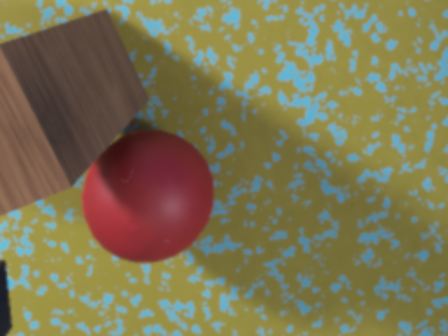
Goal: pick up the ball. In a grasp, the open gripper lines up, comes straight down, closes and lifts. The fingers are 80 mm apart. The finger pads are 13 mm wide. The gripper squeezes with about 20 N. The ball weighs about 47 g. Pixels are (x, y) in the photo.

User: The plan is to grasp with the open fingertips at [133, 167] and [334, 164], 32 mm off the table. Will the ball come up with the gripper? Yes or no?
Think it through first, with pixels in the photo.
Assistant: Way in: a finger hits the ball at [120, 201].
Answer: No
